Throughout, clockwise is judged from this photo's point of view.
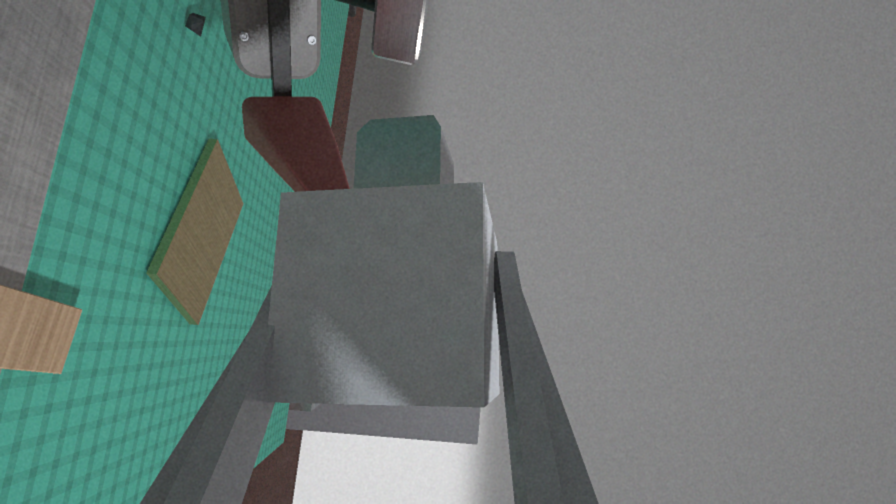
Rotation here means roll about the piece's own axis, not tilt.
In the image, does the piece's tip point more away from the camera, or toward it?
away
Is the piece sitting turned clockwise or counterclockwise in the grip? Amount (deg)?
counterclockwise, 9°
